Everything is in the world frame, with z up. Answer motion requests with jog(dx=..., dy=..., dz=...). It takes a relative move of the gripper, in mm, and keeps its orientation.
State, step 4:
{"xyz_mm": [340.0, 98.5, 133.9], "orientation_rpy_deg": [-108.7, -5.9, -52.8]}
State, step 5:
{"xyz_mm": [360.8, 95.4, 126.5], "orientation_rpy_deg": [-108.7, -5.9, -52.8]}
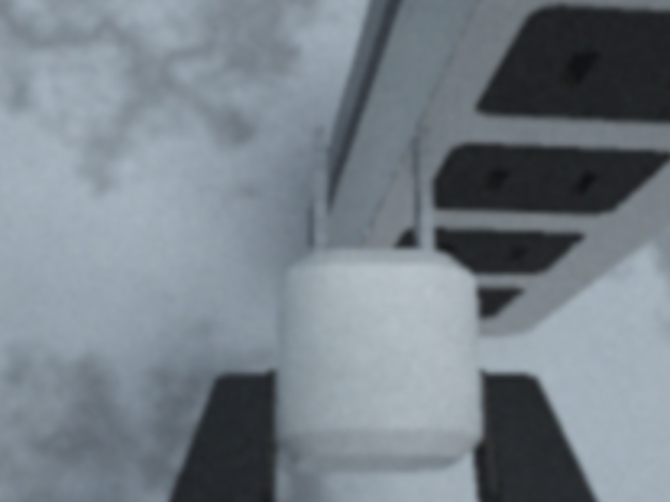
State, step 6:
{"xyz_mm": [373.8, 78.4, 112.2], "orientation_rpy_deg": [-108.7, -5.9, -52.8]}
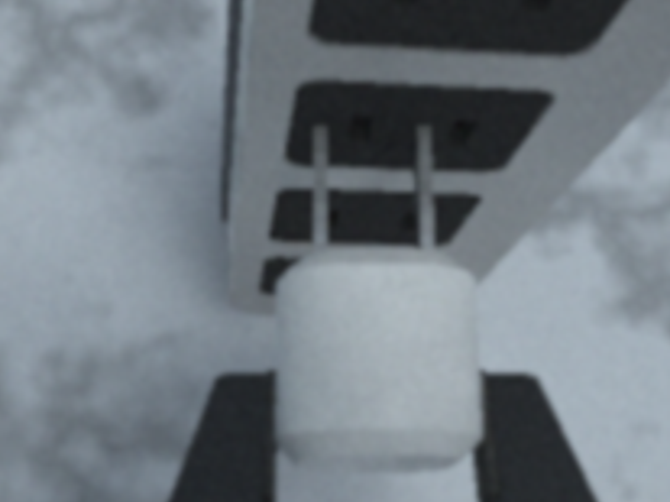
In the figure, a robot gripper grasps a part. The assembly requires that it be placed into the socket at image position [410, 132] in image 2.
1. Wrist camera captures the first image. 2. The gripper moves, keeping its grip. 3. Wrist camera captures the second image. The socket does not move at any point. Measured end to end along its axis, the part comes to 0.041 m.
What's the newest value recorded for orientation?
[-108.7, -5.9, -52.8]
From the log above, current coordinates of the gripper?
[373.8, 78.4, 112.2]
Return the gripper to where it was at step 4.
jog(dx=-33.8, dy=20.1, dz=21.7)
